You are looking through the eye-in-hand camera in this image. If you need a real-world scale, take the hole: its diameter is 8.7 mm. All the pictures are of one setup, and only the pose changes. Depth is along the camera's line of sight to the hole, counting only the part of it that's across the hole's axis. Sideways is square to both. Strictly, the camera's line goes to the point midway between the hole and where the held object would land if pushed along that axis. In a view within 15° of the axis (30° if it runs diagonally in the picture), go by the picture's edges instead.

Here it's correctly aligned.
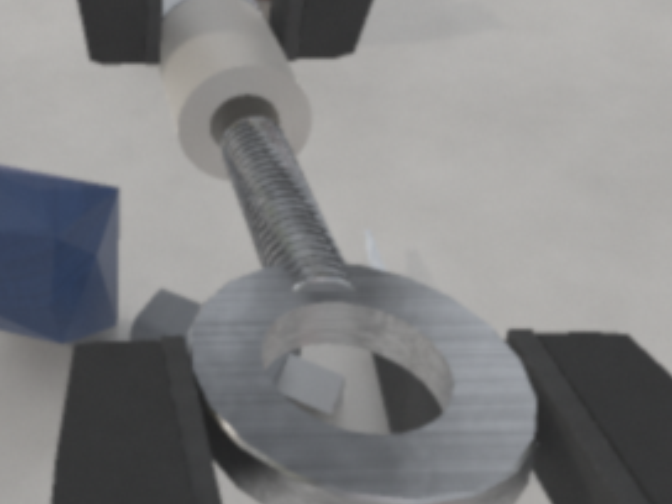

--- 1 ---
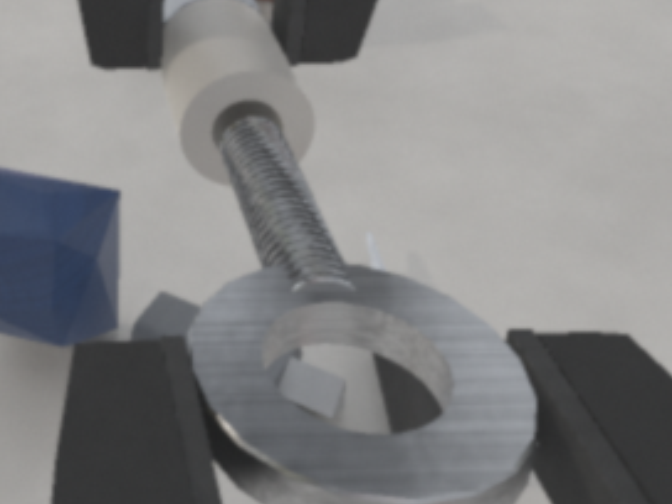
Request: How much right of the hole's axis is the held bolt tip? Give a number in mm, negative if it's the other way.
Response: 0
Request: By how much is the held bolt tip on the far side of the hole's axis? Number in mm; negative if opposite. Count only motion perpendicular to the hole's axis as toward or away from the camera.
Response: 0
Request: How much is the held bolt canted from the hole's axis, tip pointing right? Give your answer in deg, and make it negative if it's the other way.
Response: 0
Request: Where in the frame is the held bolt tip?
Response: (251,144)
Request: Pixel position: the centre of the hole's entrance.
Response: (247,130)
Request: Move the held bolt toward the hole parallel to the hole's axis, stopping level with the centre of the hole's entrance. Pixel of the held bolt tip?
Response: (245,129)

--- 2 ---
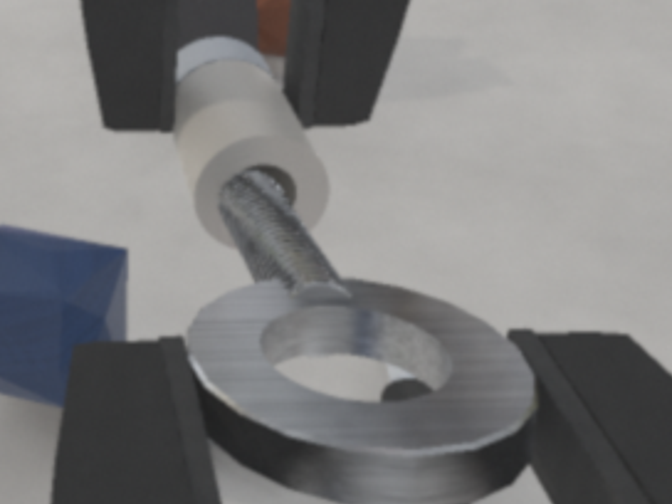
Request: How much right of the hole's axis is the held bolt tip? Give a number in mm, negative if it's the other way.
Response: -2
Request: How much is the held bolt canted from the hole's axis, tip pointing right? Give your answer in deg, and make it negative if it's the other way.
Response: -4
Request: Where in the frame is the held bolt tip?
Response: (248,199)
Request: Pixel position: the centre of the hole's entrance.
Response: (261,195)
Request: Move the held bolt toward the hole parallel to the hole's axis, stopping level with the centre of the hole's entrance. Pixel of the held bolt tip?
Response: (247,196)

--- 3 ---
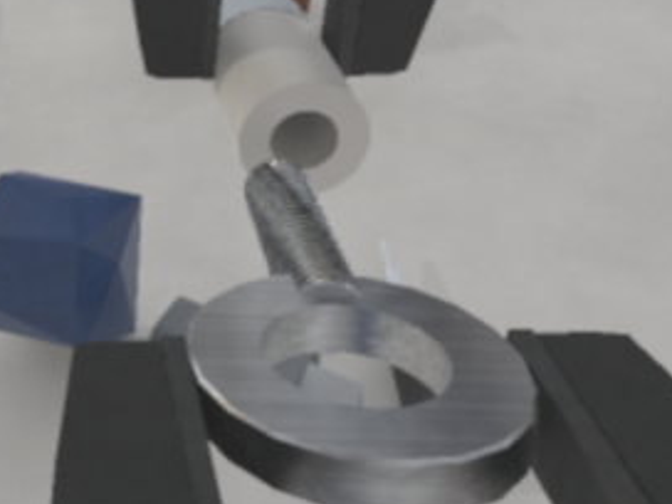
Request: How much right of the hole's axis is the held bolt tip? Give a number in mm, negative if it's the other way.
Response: -6
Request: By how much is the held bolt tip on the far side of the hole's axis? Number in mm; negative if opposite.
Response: 0
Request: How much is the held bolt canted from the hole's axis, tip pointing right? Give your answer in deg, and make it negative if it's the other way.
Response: 0
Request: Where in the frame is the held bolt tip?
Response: (275,187)
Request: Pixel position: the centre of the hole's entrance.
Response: (304,140)
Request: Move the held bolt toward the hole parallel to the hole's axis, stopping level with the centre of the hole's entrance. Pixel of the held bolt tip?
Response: (264,160)

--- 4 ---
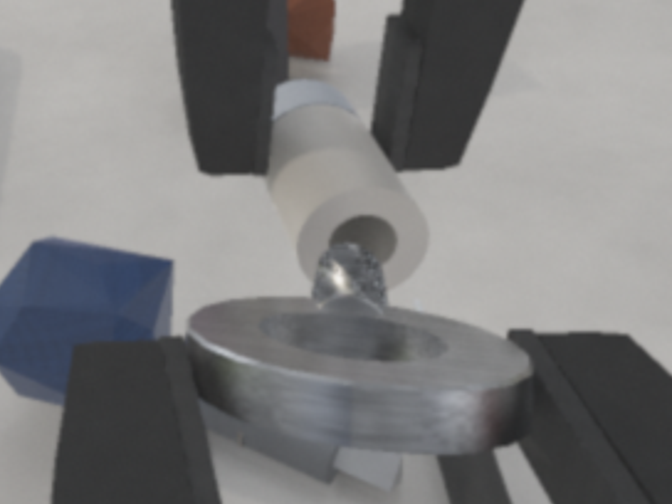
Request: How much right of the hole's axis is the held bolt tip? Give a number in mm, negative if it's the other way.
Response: -3
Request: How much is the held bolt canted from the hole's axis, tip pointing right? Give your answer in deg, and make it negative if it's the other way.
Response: 4
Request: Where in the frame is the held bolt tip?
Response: (349,275)
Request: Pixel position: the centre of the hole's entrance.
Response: (362,243)
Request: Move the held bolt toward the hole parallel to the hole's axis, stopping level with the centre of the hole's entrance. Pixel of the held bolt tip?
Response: (334,245)
